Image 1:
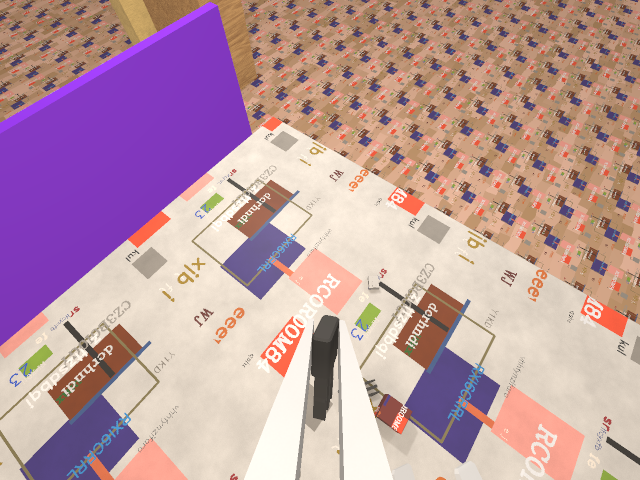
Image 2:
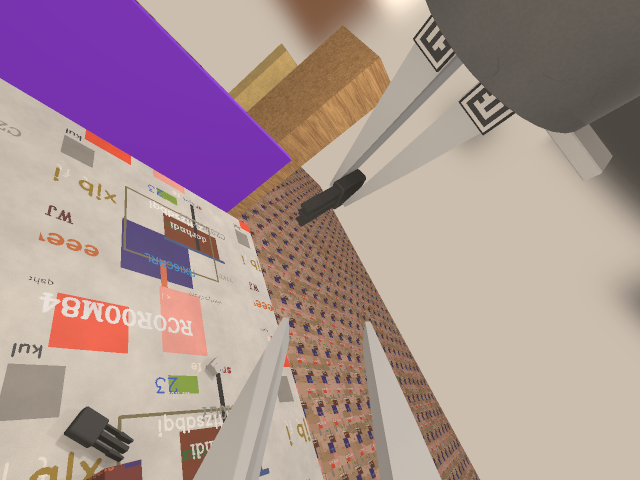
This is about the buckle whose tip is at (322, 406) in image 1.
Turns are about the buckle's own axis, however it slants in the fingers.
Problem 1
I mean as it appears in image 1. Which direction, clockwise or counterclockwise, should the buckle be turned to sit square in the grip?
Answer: Counterclockwise

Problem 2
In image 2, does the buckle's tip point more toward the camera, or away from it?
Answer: Toward
